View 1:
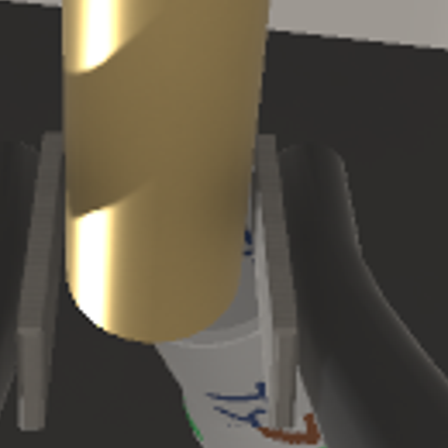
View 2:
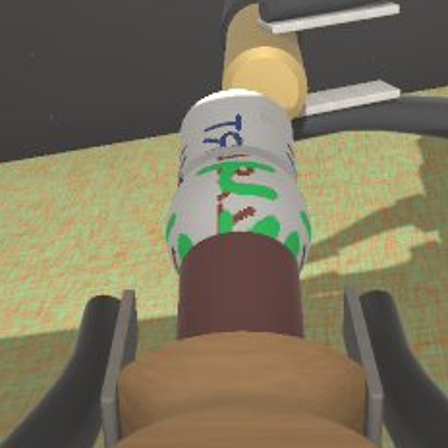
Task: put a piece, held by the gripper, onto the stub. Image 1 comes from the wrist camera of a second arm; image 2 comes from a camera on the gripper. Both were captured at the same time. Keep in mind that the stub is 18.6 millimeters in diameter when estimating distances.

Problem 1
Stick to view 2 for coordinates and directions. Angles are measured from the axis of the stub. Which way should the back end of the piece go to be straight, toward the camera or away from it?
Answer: Toward the camera, by 21°.

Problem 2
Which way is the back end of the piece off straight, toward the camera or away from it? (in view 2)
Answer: Away from the camera, by 21°.

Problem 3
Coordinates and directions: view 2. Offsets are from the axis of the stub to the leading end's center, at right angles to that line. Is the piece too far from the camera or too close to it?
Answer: Too far from the camera, by 8 mm.

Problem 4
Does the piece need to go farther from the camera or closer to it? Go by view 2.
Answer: Closer to the camera, by 8 mm.

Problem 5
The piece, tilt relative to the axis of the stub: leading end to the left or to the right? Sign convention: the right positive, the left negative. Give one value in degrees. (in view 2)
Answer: -1

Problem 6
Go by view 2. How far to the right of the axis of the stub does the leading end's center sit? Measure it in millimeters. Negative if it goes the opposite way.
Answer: -6
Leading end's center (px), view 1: [221, 252]
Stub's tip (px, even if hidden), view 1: [153, 277]
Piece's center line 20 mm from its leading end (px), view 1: [273, 344]
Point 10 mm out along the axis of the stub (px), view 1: [150, 330]
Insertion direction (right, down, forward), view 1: [0.04, -0.73, -0.68]
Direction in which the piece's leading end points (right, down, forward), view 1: [-0.33, -0.68, -0.65]
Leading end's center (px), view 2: [236, 134]
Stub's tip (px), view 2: [264, 91]
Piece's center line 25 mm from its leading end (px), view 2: [238, 215]
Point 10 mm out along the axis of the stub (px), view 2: [265, 104]
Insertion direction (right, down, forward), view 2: [0.03, -0.36, 0.93]
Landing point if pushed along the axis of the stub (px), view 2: [236, 127]
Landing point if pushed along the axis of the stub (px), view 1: [223, 228]
